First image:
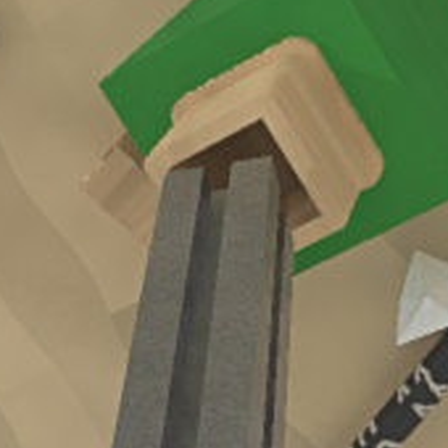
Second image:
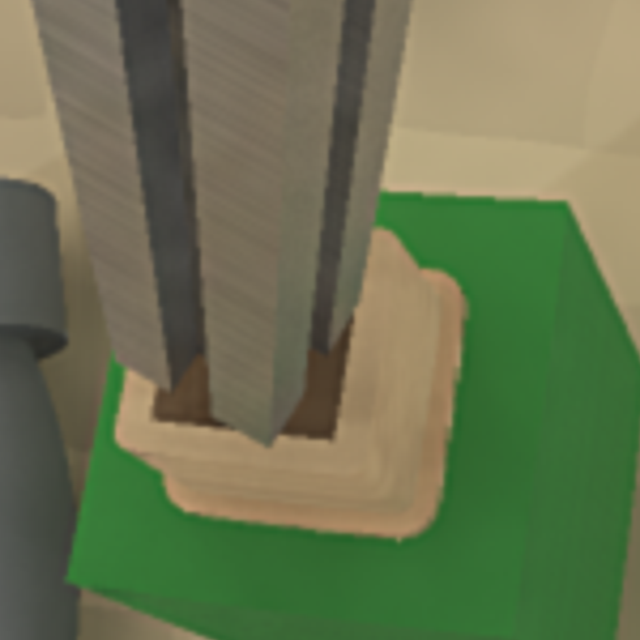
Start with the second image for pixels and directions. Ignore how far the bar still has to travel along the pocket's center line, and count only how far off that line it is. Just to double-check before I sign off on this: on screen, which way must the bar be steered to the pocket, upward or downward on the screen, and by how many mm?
Upward, 0.7 mm
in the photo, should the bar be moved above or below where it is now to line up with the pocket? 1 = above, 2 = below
1
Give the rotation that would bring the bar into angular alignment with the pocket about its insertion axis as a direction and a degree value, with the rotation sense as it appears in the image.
anticlockwise 21 deg
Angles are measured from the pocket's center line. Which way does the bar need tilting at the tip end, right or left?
Right
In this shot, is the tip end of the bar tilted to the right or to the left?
It's tilted to the left.
